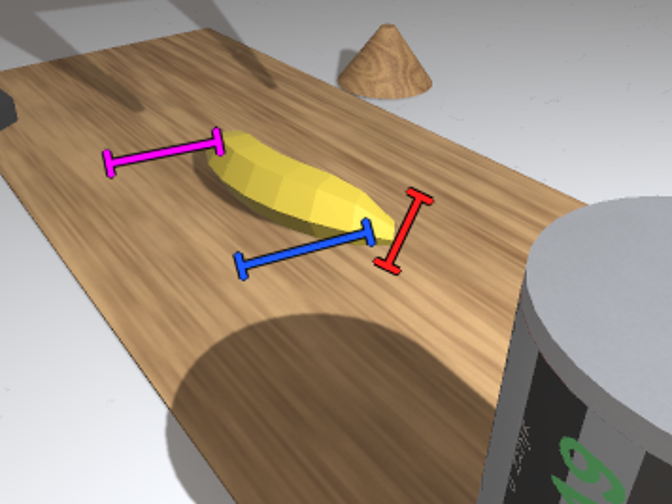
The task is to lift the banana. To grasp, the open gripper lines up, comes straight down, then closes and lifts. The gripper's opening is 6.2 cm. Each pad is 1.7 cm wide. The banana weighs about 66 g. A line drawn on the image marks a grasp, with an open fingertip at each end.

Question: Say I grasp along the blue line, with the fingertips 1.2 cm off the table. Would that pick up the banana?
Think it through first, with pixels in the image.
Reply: Open fingertips: [240, 266] and [368, 232]
Way in: a finger hits the banana at [362, 208].
Answer: No
